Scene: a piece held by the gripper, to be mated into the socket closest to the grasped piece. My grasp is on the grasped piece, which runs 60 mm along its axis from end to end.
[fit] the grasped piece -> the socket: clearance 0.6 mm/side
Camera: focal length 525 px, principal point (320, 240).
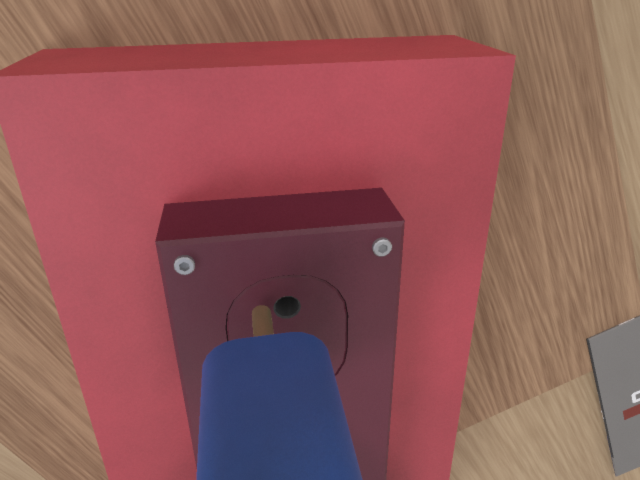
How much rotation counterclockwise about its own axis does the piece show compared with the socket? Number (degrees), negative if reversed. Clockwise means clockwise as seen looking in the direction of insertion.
1

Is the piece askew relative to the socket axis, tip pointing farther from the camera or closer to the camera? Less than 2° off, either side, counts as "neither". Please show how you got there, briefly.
Tip at (264, 344)
30 mm back along its center line: (275, 445)
If it were straight, that would be at (275, 445)
The difference has a component of 0.0 px farther from the camera
At about 3.69 px/mm, that's 0.0 / 3.69 = 0.0 mm
Its rear end leans asin(0.0 / 30) = 0° that way
=> neither

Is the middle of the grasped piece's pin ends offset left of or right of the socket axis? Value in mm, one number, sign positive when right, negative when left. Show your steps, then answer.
Tip at (264, 344), socket at (288, 339)
Gap along the axis ≈ 2.1 mm
Pushed straight in, it lands at (264, 338)
Its miss has a component of 24.4 px left
Scale that way ≈ 4.14 px/mm
Offset = 24.4 / 4.14 = 5.9 mm
=> -5.9

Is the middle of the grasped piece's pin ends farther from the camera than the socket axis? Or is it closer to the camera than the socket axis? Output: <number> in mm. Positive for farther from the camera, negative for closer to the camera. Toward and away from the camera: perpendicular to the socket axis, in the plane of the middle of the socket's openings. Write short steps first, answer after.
Tip at (264, 344), socket at (288, 339)
Gap along the axis ≈ 2.1 mm
Pushed straight in, it lands at (264, 338)
Its miss has a component of 4.4 px closer to the camera
Scale that way ≈ 3.26 px/mm
Offset = 4.4 / 3.26 = 1.3 mm
=> -1.3
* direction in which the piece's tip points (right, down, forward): [-0.16, -0.47, 0.87]
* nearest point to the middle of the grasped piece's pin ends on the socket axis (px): (289, 344)
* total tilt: 0°
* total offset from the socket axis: 6.1 mm
